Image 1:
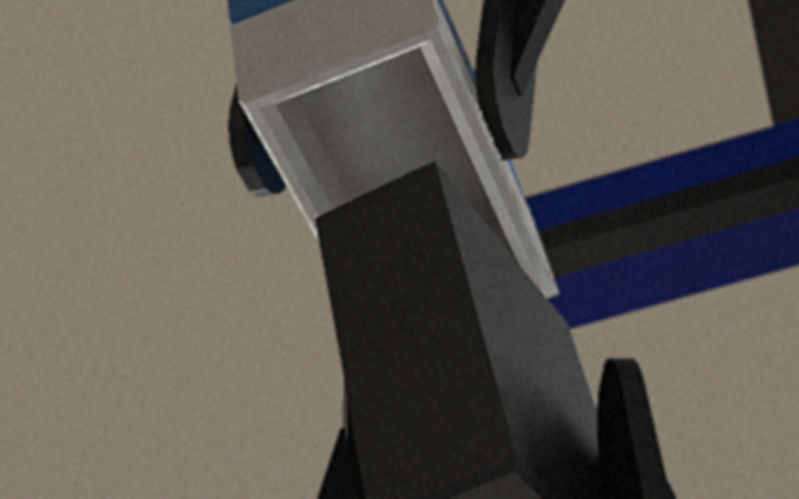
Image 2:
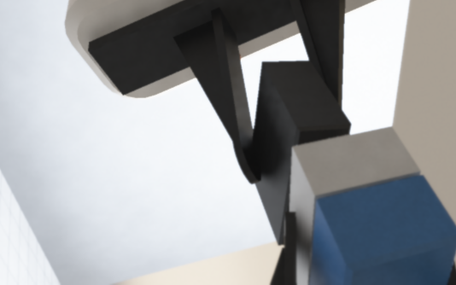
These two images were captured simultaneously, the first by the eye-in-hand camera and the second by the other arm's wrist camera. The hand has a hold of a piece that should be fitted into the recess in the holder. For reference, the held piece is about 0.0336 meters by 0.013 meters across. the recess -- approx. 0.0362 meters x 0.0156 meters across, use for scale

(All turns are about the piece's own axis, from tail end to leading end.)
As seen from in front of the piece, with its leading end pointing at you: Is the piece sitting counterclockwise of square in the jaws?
No
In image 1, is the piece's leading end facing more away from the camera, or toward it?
Away
